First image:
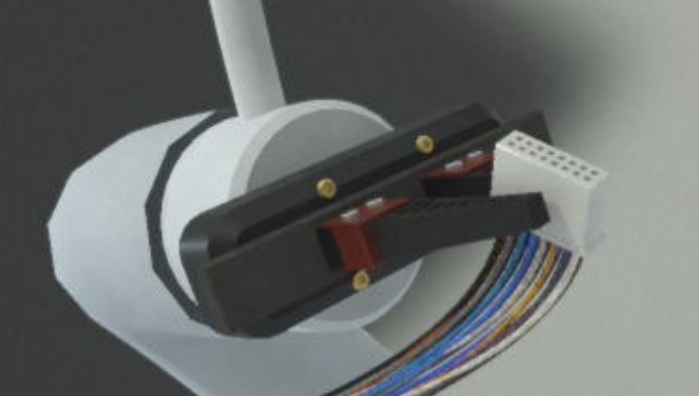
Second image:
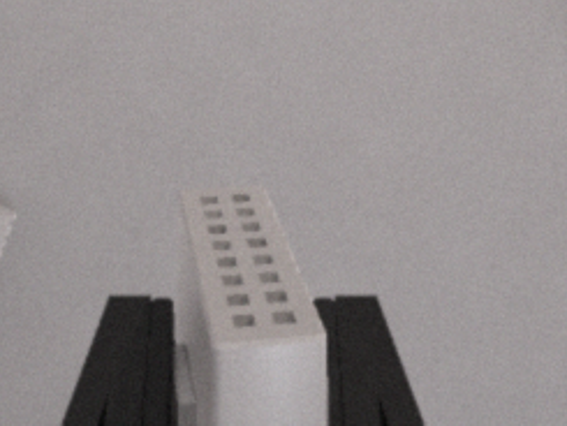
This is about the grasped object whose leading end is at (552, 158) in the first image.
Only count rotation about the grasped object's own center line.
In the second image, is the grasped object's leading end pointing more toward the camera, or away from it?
toward
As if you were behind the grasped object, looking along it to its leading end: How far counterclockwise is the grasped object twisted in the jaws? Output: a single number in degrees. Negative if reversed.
-9
